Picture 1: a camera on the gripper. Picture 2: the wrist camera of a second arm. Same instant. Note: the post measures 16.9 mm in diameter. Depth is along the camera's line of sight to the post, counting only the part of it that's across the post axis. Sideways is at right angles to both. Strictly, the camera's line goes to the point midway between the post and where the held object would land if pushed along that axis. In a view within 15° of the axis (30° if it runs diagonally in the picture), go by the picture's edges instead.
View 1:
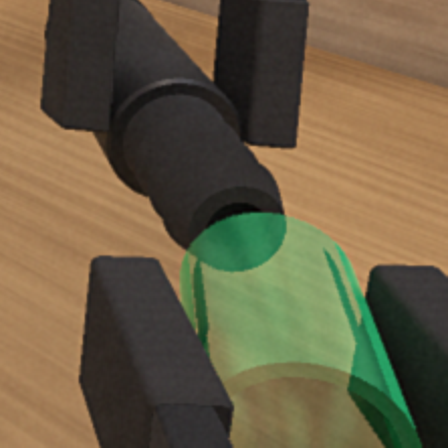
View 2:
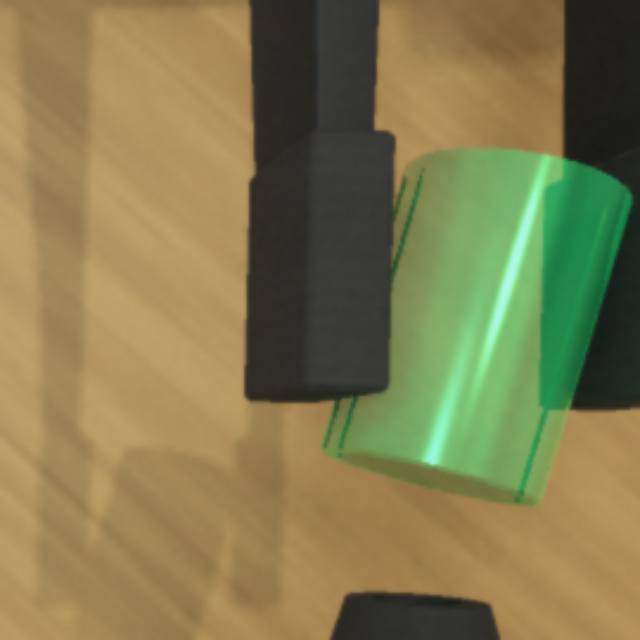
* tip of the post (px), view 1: x=237, y=229
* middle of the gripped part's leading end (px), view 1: x=266, y=285
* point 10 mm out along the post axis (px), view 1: x=266, y=270
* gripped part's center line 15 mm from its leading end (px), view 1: x=282, y=359
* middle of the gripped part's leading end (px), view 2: x=425, y=477
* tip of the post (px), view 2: x=416, y=599
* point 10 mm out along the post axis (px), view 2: x=419, y=499
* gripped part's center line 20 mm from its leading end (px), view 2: x=483, y=285
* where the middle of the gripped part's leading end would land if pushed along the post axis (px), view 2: x=421, y=599
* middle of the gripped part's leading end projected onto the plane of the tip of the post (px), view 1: x=230, y=234
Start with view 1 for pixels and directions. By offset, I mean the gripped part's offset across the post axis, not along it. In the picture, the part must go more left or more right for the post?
More right
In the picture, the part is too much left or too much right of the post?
Too much left
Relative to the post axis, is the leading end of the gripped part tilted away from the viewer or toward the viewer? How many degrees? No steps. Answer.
away, 9°
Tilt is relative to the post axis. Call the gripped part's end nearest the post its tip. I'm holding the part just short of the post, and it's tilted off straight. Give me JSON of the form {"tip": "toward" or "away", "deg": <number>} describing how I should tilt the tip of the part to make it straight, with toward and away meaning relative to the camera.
{"tip": "toward", "deg": 9}
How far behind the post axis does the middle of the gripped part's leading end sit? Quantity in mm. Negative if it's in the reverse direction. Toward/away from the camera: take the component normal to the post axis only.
0
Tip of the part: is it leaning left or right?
Right.
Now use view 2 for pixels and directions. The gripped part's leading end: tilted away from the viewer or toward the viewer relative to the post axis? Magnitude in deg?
toward, 7°
